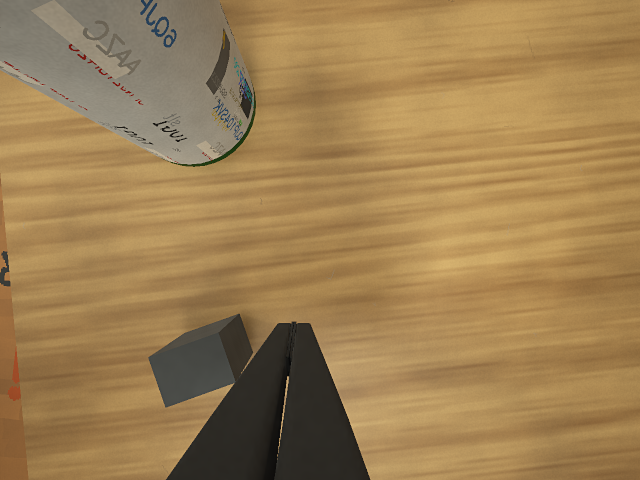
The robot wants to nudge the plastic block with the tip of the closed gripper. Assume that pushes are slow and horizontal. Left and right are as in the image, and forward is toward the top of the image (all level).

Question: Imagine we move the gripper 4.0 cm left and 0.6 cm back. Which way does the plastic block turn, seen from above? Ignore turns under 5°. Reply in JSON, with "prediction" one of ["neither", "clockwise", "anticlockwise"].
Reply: {"prediction": "anticlockwise"}

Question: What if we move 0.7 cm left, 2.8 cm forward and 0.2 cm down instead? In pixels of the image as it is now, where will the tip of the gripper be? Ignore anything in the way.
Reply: [279, 265]

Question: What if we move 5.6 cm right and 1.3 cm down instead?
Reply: [412, 321]
